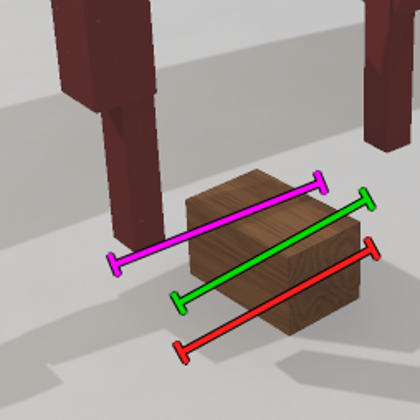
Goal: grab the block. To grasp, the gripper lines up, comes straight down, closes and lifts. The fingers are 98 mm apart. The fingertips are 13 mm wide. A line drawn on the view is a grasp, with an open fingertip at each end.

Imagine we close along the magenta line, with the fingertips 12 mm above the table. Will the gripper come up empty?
Yes
